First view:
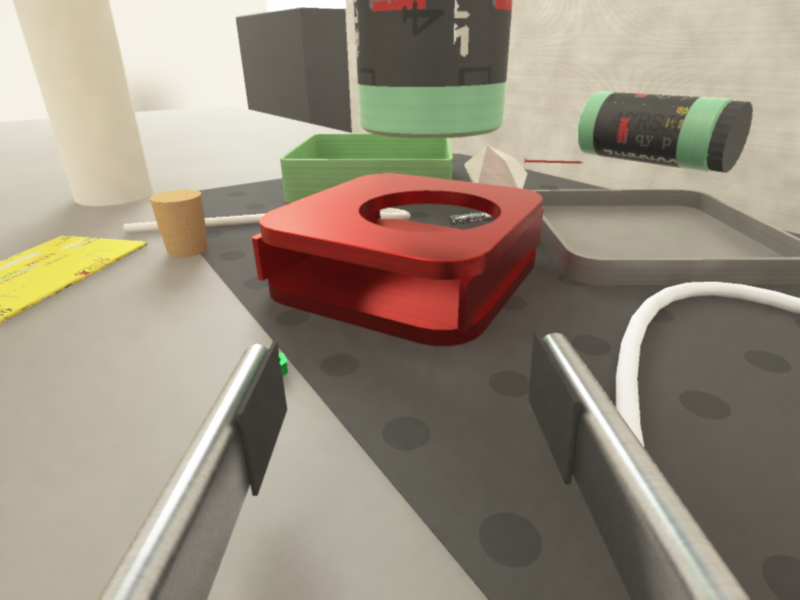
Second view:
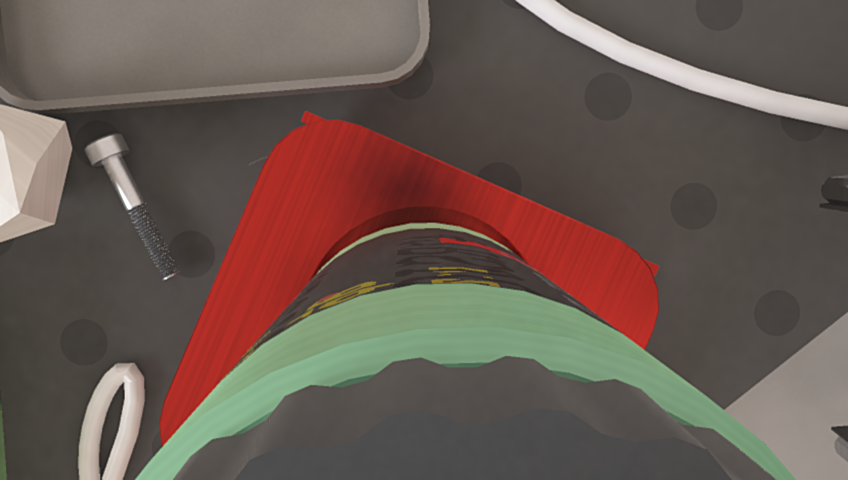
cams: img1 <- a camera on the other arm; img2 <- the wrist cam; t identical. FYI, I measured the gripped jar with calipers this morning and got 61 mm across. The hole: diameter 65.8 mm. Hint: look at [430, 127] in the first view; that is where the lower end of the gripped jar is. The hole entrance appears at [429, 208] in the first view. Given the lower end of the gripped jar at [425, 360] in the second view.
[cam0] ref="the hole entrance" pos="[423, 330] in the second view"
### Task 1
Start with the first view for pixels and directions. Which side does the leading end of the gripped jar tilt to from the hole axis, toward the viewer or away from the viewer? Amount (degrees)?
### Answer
0 deg
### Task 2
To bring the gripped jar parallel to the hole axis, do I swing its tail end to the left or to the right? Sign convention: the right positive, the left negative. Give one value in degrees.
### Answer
0
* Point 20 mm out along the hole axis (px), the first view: [430, 164]
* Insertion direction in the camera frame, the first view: [0.01, 0.89, 0.46]
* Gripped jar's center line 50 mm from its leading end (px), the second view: [433, 434]
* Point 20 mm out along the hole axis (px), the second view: [425, 346]
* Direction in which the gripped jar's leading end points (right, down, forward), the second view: [-0.02, -0.08, 1.00]
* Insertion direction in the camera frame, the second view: [-0.02, -0.08, 1.00]
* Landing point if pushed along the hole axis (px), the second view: [422, 330]
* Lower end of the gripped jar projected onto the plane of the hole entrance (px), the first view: [429, 208]
